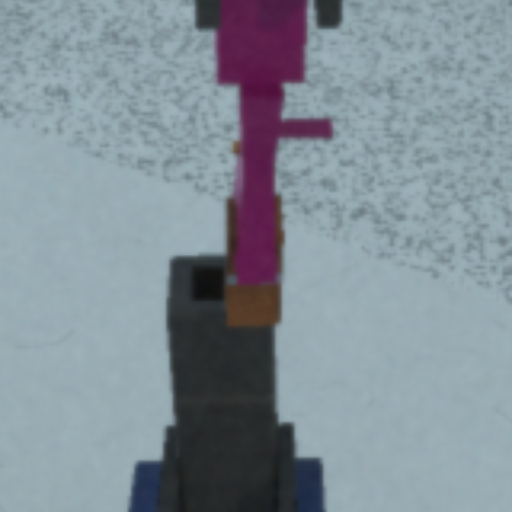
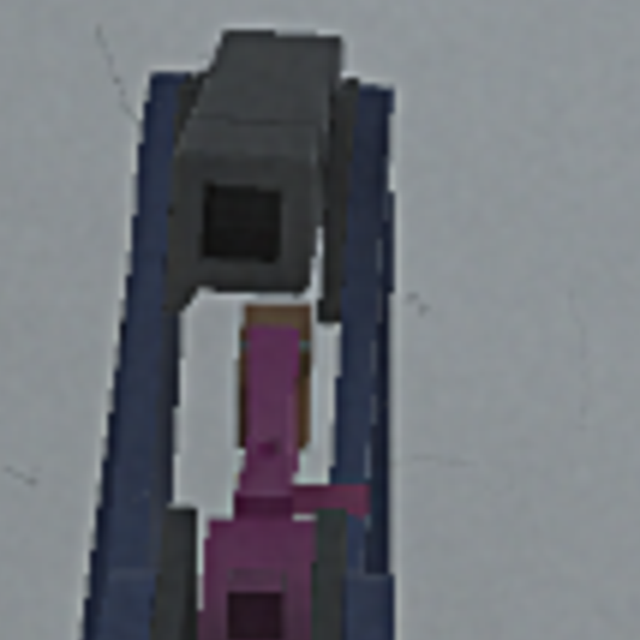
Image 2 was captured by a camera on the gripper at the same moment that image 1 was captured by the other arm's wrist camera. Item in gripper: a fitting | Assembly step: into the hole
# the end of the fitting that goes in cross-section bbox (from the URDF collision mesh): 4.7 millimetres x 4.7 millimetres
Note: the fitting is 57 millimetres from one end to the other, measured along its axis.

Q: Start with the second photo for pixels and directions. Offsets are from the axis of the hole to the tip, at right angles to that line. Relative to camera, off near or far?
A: Far
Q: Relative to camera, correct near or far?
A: Near
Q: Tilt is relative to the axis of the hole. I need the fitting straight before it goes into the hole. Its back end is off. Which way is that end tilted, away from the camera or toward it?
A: Away from the camera.
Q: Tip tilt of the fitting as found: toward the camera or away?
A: As found, the tip is tilted 11° toward the camera.
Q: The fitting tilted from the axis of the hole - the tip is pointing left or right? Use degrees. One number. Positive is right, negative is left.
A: -5
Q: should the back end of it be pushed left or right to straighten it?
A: left
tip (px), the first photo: (252, 306)
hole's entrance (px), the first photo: (220, 282)
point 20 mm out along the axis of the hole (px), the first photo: (210, 94)
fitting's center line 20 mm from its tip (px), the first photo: (256, 141)
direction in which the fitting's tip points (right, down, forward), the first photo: [-0.03, 0.68, 0.73]
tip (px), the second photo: (277, 332)
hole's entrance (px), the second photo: (240, 225)
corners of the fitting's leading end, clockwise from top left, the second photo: (242, 301), (312, 301), (312, 362), (243, 362)
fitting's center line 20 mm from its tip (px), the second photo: (268, 488)
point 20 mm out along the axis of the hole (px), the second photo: (215, 310)
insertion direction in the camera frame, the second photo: [0.06, -0.23, 0.97]
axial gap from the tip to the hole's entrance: 2 mm
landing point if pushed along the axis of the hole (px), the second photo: (279, 323)
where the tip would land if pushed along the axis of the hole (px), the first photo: (253, 325)
